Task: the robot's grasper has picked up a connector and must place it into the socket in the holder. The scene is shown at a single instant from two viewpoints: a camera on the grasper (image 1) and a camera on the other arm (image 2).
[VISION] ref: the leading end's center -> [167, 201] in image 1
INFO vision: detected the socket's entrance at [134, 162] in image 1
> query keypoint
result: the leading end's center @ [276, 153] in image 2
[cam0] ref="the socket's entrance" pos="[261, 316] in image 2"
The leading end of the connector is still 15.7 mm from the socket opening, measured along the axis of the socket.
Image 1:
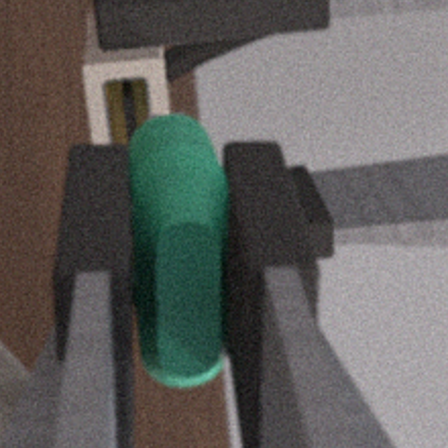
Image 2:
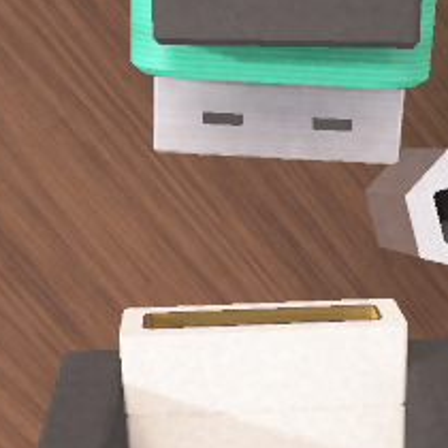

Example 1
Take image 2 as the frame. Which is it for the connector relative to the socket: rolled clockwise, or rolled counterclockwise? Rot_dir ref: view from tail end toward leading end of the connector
Clockwise
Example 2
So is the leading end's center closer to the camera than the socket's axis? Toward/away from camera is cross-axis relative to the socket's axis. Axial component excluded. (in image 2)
Yes
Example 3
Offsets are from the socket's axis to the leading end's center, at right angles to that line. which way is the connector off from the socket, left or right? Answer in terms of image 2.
right
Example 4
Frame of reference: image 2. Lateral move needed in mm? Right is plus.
-2 mm
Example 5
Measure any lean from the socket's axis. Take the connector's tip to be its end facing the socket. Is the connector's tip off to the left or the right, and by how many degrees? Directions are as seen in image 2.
The left, 4.0°
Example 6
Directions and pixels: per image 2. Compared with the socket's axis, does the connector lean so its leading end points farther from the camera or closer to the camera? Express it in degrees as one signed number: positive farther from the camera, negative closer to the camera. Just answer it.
+2.8
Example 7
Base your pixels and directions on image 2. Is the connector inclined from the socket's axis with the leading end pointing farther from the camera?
Yes
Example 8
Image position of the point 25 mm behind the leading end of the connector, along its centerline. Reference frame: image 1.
[187, 296]
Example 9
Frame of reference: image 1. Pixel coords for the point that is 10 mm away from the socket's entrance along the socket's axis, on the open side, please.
[135, 195]
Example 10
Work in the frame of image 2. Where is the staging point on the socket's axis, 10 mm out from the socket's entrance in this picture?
[258, 211]
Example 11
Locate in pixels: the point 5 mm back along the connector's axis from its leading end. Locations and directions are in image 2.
[279, 94]
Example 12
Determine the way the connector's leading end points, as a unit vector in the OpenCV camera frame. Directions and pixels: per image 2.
[-0.05, 0.90, 0.43]
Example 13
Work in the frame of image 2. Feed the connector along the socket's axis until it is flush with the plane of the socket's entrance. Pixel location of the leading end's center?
[280, 327]
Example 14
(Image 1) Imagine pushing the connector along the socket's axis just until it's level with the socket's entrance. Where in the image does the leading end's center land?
[163, 148]
